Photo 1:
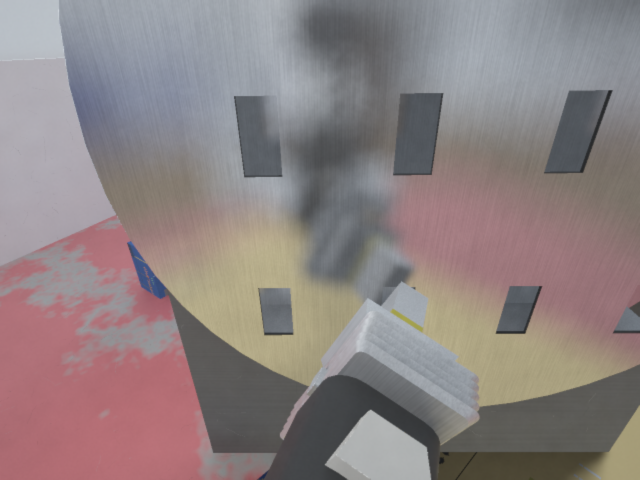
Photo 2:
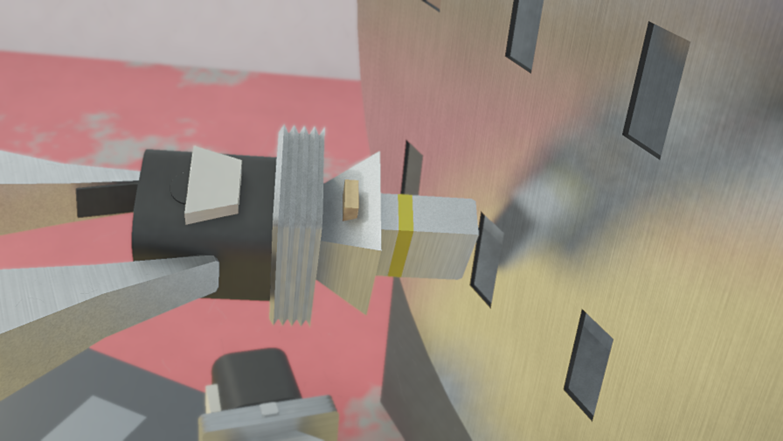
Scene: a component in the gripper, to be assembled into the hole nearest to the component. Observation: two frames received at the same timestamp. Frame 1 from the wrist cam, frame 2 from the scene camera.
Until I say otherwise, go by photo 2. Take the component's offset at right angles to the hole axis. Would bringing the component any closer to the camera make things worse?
Yes
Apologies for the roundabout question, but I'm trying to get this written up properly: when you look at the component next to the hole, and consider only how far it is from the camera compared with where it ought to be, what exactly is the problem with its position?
It's too close to the camera
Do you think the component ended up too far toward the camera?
Yes
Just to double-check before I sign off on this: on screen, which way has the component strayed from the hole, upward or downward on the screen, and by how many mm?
Upward, 6.1 mm
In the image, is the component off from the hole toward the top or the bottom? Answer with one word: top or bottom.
top
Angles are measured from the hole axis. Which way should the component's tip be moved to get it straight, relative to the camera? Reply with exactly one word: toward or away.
away
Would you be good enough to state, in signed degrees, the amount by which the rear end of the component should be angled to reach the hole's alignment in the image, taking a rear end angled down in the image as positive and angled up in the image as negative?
+13°
